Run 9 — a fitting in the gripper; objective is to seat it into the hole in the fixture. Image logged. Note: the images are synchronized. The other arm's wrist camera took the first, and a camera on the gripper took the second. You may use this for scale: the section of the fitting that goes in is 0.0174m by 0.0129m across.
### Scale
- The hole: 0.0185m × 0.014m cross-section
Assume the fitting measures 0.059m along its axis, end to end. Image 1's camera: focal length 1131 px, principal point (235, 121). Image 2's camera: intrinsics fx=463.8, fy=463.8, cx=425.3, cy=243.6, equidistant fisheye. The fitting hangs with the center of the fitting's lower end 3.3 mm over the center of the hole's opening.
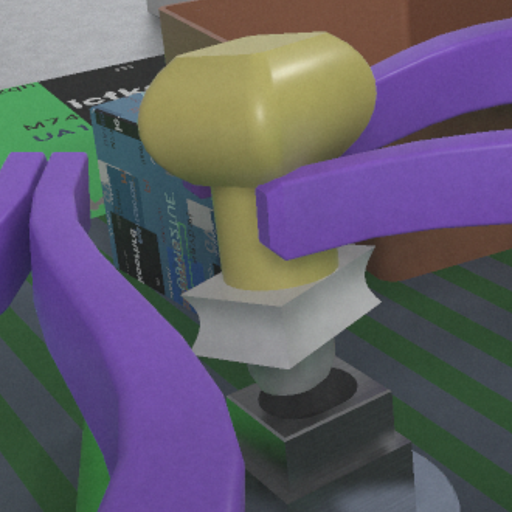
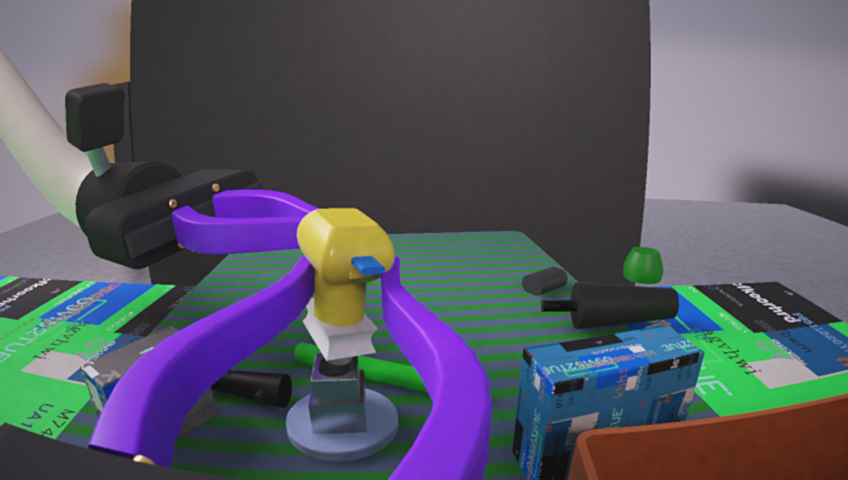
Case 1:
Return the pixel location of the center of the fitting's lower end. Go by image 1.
(294, 378)
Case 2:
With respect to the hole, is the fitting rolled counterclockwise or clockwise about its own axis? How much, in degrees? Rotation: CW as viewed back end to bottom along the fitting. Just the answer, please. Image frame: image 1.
counterclockwise, 23°
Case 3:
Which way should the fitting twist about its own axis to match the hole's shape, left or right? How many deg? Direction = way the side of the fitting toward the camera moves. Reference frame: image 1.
left, 23°
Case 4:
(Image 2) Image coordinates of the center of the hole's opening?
(335, 365)
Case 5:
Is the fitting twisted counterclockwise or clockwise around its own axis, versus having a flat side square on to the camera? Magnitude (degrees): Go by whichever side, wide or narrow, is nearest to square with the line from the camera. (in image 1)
clockwise, 35°
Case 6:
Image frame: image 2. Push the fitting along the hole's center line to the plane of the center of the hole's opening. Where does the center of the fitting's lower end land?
(337, 362)
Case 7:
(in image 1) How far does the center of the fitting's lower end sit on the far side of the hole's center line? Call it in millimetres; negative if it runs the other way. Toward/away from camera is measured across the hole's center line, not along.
-0.5
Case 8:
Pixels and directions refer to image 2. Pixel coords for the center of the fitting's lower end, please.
(336, 355)
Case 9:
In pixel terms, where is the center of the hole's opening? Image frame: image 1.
(307, 391)
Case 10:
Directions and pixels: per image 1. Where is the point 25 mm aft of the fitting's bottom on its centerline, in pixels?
(277, 242)
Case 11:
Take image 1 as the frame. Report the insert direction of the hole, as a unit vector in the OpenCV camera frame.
[0.11, 0.94, 0.31]
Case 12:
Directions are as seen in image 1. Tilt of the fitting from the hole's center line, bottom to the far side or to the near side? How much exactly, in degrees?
near side, 8°
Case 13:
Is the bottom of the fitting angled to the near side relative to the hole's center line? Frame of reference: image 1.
yes
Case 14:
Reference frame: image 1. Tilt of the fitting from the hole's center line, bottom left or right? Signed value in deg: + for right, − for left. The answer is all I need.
1
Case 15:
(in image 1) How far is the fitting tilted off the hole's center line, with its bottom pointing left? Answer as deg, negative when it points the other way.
-1
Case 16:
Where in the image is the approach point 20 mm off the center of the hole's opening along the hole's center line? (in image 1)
(297, 290)
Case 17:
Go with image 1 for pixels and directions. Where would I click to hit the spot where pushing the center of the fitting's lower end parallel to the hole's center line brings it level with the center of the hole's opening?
(296, 394)
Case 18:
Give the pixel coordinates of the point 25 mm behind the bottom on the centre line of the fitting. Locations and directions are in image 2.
(339, 302)
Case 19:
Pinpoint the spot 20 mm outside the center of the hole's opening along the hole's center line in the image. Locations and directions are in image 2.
(331, 321)
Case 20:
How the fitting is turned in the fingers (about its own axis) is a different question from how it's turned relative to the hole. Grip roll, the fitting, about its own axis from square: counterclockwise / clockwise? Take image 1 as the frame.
counterclockwise
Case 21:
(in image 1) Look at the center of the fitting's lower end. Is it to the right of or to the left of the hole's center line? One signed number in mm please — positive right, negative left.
-2.1
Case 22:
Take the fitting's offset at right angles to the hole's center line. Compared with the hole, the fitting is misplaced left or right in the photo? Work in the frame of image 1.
Left
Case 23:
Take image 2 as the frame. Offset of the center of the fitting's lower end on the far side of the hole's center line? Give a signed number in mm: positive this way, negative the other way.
2.0
